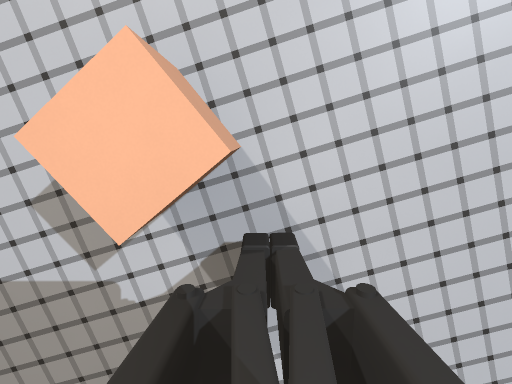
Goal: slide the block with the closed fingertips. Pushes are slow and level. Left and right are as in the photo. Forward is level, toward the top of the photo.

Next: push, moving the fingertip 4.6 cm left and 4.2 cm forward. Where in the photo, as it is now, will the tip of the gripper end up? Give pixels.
(151, 161)

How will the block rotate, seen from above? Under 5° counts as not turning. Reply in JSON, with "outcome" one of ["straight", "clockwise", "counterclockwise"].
{"outcome": "clockwise"}
